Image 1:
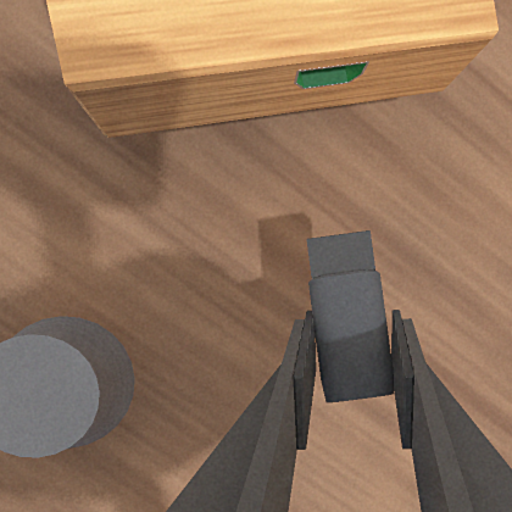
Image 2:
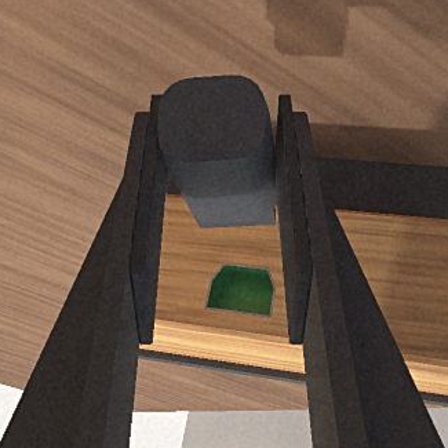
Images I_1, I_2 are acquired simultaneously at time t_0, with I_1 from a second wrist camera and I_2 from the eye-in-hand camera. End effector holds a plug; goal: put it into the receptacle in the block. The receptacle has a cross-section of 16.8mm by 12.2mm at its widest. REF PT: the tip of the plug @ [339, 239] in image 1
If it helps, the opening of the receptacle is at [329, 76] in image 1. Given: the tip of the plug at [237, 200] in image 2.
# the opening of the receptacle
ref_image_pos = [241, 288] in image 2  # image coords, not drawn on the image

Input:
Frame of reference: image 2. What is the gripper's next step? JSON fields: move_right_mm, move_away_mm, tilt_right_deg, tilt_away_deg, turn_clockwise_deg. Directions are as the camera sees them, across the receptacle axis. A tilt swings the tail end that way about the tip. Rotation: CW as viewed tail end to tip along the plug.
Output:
{"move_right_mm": -6.8, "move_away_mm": -3.5, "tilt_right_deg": 0, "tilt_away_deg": 9, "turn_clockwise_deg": 10}
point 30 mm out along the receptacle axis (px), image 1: [351, 195]
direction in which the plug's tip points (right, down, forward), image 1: [-0.13, -0.99, 0.07]
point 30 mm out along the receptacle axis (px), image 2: [221, 244]
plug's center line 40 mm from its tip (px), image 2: [212, 123]
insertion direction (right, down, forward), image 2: [0.18, 0.52, 0.84]
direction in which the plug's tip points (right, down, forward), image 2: [0.12, 0.39, 0.91]
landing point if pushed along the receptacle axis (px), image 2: [260, 267]
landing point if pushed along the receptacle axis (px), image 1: [310, 87]
